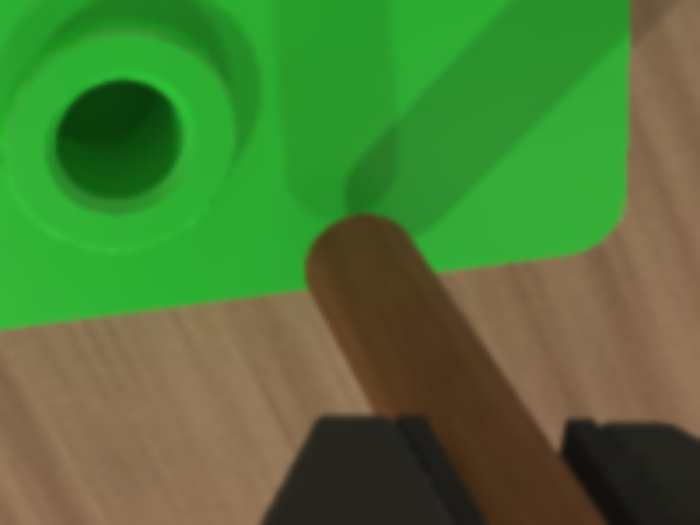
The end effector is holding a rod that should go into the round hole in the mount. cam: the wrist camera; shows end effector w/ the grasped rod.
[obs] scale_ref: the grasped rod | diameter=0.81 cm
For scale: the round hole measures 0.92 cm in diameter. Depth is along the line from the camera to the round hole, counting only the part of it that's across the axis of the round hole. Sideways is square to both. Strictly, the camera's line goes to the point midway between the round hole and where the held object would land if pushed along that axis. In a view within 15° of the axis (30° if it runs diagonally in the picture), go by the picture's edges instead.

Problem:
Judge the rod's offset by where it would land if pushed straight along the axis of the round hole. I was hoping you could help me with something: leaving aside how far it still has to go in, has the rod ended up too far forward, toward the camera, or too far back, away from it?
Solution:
back
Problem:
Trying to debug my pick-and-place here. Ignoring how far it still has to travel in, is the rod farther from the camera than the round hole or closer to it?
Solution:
Farther
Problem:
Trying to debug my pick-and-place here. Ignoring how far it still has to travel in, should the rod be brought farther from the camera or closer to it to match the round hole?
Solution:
Closer
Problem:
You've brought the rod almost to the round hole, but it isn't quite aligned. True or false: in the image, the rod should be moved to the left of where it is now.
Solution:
True
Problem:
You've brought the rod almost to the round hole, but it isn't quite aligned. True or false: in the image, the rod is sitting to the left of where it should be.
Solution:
False
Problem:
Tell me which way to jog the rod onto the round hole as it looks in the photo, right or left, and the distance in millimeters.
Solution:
Left, 11.1 millimeters
